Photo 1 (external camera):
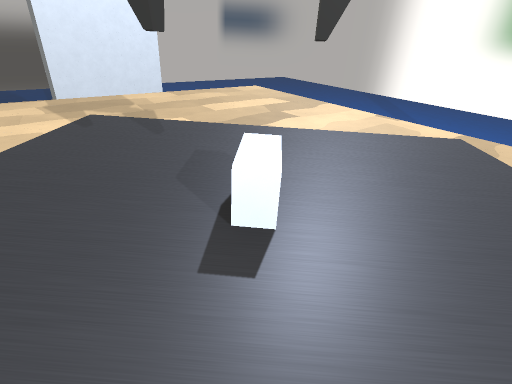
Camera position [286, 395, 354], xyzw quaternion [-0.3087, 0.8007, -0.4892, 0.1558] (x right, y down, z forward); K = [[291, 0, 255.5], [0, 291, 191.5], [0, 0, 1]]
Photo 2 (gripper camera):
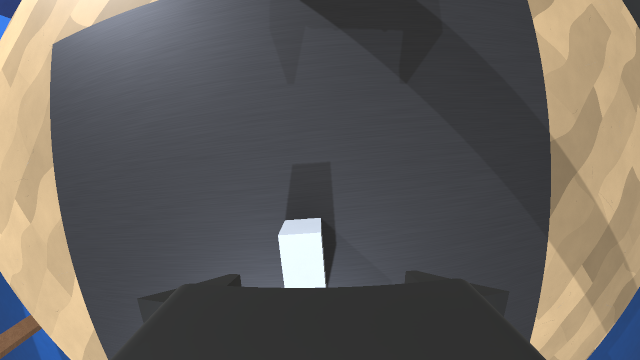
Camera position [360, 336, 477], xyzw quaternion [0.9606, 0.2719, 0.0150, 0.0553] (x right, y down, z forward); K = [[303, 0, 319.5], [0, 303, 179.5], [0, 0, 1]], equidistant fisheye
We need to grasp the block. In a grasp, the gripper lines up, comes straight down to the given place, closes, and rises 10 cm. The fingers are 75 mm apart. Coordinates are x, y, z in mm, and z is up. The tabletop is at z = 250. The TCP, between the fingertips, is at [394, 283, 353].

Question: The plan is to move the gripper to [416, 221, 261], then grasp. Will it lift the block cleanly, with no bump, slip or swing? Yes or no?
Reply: Yes
